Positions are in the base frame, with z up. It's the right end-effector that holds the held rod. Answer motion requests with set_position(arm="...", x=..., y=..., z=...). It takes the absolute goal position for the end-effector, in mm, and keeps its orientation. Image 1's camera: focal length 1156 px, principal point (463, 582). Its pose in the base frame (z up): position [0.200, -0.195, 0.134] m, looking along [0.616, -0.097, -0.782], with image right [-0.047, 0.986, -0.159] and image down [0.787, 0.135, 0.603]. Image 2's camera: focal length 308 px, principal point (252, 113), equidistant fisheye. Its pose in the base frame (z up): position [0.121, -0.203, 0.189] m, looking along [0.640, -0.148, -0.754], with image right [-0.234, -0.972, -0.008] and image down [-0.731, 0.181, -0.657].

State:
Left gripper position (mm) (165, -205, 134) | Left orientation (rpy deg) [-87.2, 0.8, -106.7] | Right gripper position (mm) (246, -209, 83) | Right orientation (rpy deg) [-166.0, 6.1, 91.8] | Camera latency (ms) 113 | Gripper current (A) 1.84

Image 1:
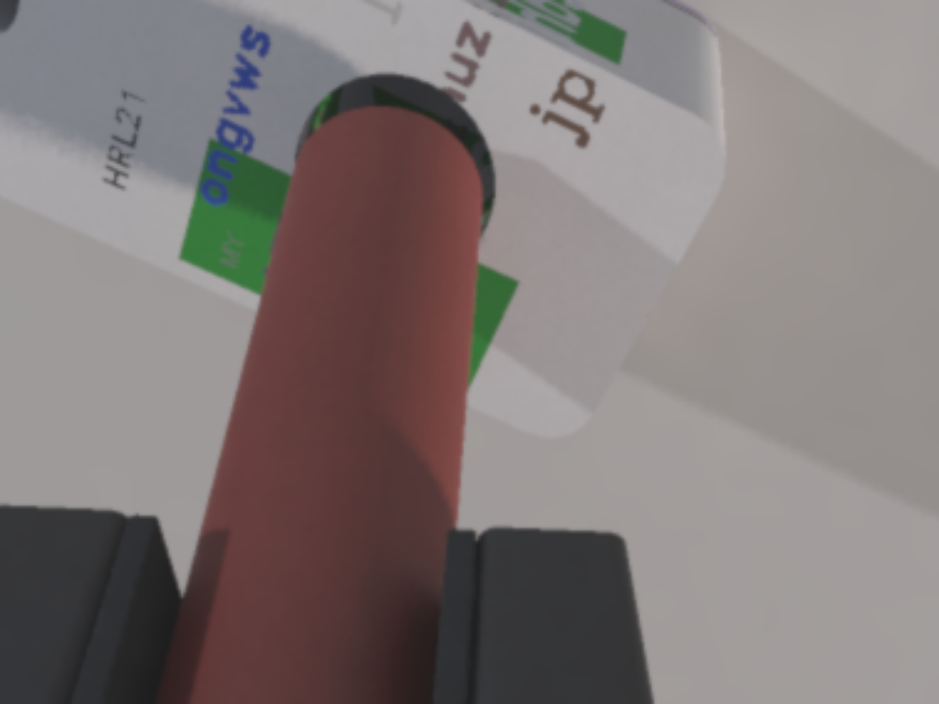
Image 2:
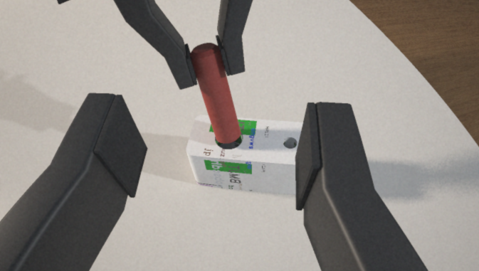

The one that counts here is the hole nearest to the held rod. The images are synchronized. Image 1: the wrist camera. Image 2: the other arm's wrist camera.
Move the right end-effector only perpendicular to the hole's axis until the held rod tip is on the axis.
set_position(arm="right", x=247, y=-209, z=83)
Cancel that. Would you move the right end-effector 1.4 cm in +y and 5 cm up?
set_position(arm="right", x=246, y=-195, z=133)
